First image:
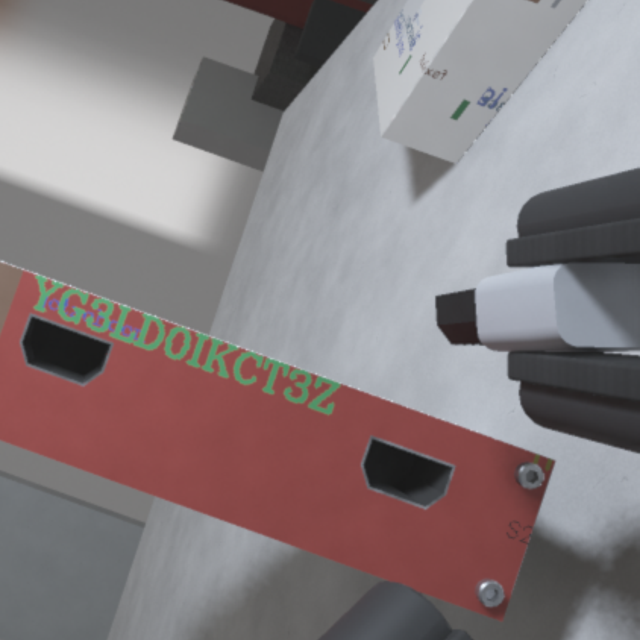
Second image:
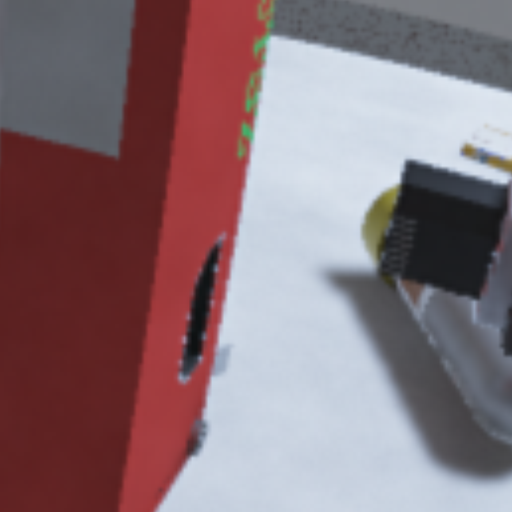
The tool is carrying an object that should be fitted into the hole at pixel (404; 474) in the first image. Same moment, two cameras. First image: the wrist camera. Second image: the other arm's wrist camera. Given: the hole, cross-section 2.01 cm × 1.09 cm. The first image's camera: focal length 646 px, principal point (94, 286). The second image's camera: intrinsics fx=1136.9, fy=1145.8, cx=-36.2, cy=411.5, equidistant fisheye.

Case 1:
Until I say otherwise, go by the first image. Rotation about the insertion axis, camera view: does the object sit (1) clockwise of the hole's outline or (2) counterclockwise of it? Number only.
2
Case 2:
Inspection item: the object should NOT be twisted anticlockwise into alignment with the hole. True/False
True
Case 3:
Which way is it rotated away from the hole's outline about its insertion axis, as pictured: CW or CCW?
CCW
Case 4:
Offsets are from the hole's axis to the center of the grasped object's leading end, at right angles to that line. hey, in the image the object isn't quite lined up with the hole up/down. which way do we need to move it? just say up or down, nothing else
down
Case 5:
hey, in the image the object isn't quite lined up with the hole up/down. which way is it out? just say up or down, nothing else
up
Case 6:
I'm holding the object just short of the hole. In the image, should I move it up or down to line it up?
down
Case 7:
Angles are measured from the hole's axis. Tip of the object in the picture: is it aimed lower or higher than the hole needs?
lower
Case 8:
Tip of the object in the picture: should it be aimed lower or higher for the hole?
higher
